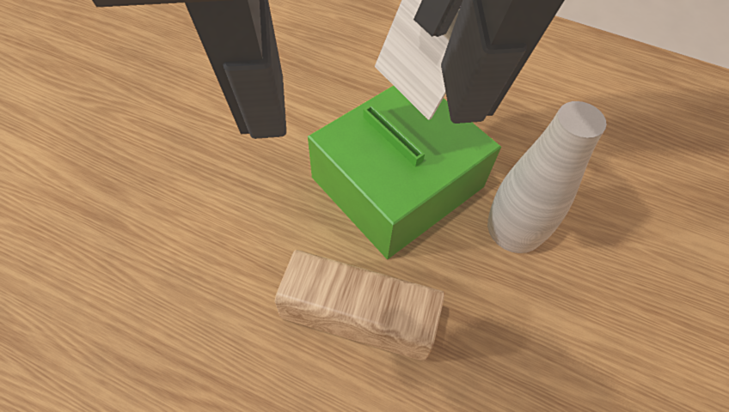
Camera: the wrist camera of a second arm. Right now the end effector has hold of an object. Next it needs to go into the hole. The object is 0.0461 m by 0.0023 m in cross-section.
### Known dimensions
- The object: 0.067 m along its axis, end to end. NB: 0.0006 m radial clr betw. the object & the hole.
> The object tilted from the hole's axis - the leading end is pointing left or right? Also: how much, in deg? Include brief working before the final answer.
Leading end at [402, 92]
30 mm back along its center line: [423, 50]
If it were straight, that would be at [407, 50]
The difference has a component of 15.1 px right
At about 1.93 px/mm, that's 15.1 / 1.93 = 7.8 mm
Its rear end leans asin(7.8 / 30) = 15° that way, so its leading end points left
Answer: 15° left
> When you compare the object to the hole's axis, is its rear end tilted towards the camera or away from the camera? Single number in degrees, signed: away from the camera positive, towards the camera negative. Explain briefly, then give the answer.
Leading end at [402, 92]
30 mm back along its center line: [423, 50]
If it were straight, that would be at [407, 50]
The difference has a component of 4.4 px away from the camera
At about 1.33 px/mm, that's 4.4 / 1.33 = 3.3 mm
Its rear end leans asin(3.3 / 30) = 6° that way, so its leading end points towards the camera
Answer: 6
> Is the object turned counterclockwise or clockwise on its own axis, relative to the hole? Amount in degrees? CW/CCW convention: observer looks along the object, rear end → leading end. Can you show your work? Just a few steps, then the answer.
Across its leading end, its midline runs from [375, 66] to [429, 119]
Matched to the hole, that would run from [377, 65] to [428, 120]
So it's rolled about 2° counterclockwise
Answer: 2° counterclockwise
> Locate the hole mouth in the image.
[393, 130]
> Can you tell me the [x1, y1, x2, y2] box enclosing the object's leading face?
[374, 65, 431, 120]
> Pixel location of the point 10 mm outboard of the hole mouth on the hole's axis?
[394, 120]
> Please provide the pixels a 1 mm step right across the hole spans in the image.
1.6
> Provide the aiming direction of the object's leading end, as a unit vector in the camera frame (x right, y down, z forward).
[-0.30, 0.56, 0.77]
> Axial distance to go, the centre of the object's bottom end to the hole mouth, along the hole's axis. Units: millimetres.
31.5 mm
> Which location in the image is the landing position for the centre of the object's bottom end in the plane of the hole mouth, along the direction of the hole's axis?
[397, 128]
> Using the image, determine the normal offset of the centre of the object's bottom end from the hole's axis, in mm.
3.4
